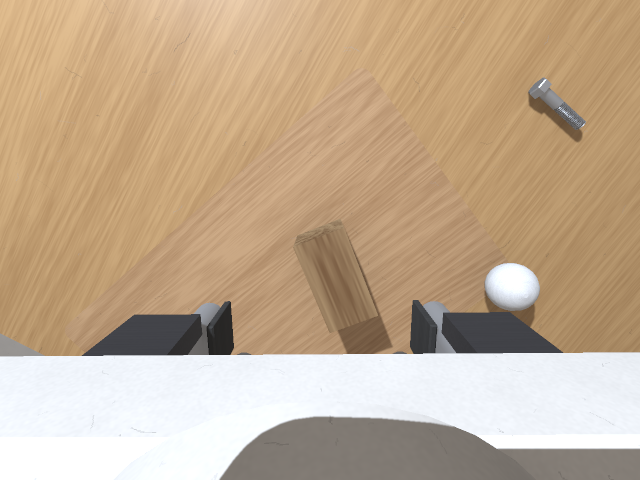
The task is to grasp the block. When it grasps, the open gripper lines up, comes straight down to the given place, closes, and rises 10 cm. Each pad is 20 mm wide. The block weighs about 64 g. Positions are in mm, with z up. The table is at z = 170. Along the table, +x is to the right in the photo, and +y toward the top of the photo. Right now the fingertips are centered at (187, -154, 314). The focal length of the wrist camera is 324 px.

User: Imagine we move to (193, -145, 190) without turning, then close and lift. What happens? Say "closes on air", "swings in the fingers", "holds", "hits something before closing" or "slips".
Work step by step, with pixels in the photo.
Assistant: Open fingertips: (283, 236) and (374, 235)
Their height above the table: 20 mm
Way in: clear.
The fingers overlap it by 21 mm from their tips.
Width at the pads: 41 mm
Once gripped, the pads press on it about 10° from head-on.
Weight: about 64 g
Center of mass: (335, 273), 30 mm horizontally from the middle of where it's gripped
The pads can hold that.
Answer: holds
